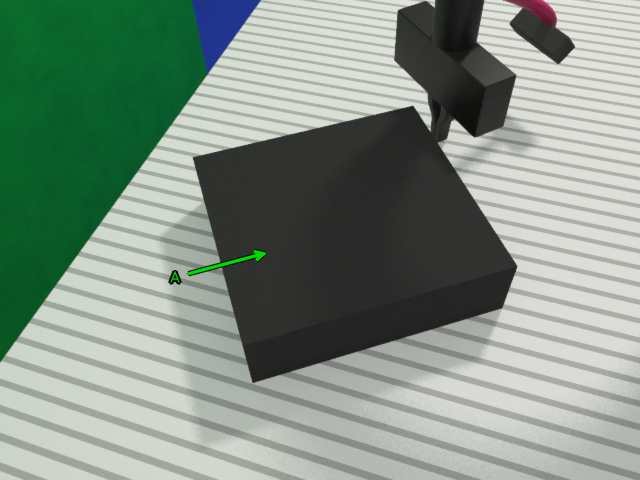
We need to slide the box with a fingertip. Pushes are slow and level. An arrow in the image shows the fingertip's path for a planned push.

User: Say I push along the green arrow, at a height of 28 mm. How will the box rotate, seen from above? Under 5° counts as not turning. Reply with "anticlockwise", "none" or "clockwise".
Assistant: none
